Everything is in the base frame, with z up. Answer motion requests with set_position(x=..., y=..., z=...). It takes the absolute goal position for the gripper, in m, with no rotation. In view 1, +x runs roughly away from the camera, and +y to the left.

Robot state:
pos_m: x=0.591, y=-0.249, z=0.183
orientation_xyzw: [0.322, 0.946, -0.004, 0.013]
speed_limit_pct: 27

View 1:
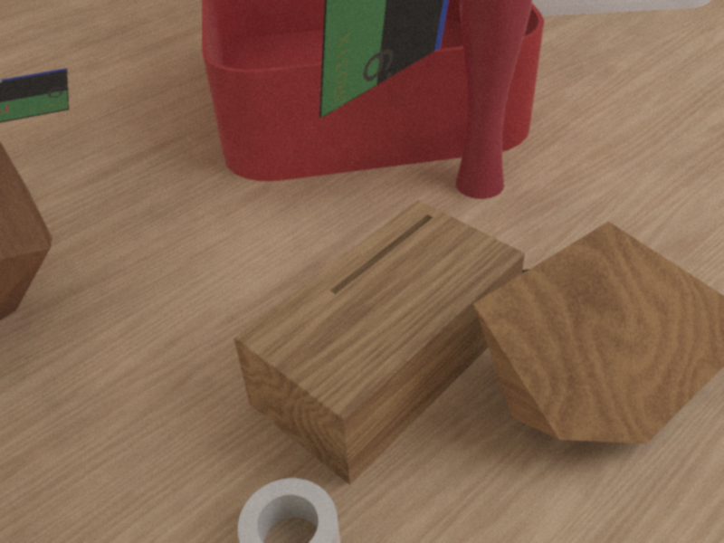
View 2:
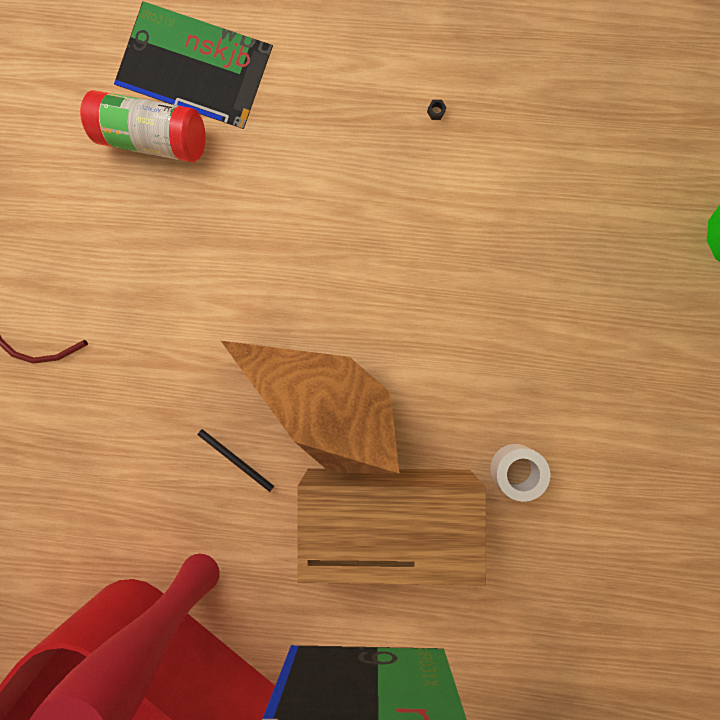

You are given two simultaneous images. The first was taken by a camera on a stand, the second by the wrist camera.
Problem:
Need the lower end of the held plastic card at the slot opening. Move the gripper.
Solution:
set_position(x=0.597, y=-0.247, z=0.108)

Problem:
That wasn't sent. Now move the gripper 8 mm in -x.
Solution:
set_position(x=0.583, y=-0.249, z=0.183)
